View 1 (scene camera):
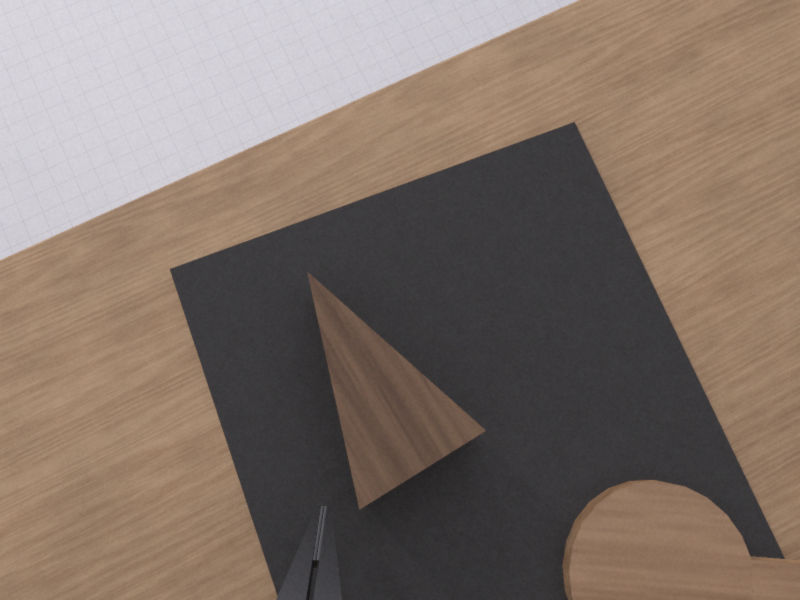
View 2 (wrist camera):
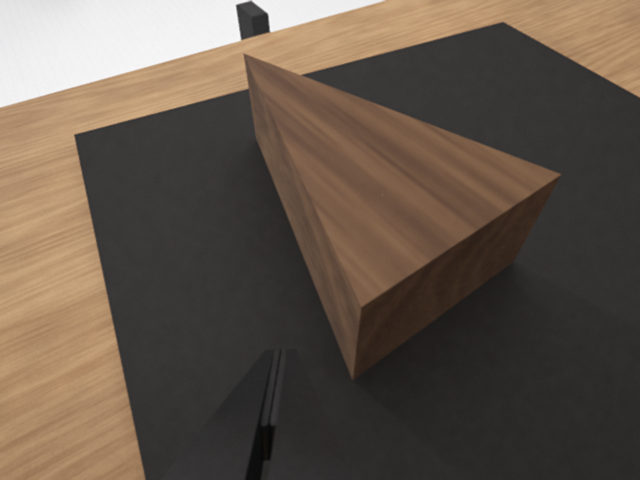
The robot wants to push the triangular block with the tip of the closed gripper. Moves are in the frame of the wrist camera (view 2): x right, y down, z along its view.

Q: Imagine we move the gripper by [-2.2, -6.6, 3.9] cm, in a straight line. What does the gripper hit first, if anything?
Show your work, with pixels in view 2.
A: Path of the gripper's tip: [282, 361] to [229, 141]
Height above the table: 2.2 cm to 3.5 cm
Nothing is in the way.
Answer: Nothing

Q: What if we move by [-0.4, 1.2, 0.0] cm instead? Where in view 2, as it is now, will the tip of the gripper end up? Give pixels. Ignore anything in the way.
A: [267, 408]

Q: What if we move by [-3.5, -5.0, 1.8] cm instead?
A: [171, 177]

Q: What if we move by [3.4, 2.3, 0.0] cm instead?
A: [412, 452]
